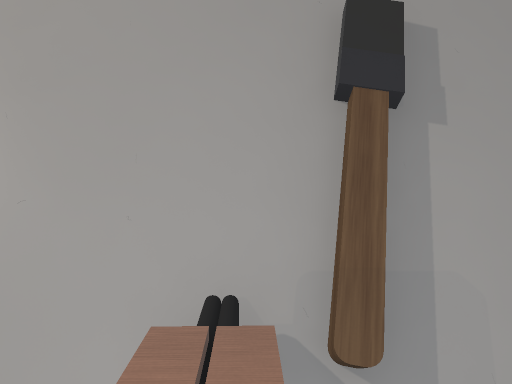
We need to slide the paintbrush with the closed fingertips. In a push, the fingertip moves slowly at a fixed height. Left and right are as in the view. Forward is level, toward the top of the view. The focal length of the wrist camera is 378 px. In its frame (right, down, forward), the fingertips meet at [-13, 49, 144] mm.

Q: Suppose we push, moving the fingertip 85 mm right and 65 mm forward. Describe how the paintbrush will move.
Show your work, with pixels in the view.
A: The push goes from [221, 321] to [412, 175].
In the view, it goes mostly right.
The center of mass is at [366, 118].
The push's line passes below the center of mass.
Pushing right, below the center of mass, turns it counterclockwise.
Answer: It slides, and turns counterclockwise by about 25° (seen from above).
